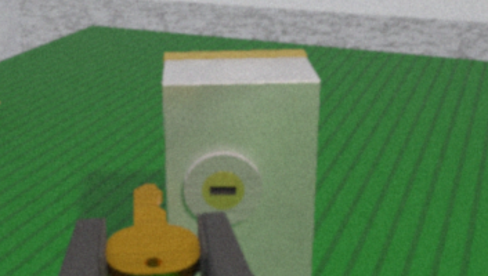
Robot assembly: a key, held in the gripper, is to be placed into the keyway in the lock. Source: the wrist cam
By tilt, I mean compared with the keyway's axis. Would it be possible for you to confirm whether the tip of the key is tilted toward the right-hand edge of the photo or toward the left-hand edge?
It is tilted toward the left-hand edge.

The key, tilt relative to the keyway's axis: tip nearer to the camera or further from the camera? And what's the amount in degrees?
1 deg further

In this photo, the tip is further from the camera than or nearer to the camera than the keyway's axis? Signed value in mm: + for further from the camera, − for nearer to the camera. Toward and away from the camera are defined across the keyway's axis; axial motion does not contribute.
-21

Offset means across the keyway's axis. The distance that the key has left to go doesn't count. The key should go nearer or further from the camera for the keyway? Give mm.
Further, 21 mm.

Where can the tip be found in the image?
(150, 188)

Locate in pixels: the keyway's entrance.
(223, 190)

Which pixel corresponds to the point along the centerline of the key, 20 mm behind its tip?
(151, 225)

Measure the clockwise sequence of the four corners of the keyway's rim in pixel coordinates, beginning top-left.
(209, 186), (236, 185), (236, 194), (209, 195)

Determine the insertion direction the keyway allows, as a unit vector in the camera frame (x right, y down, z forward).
[0.02, -0.33, 0.94]

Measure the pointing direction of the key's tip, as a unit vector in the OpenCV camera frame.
[-0.05, -0.32, 0.95]

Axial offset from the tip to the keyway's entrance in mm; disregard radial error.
41 mm

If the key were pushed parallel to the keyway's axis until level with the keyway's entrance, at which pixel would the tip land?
(156, 131)
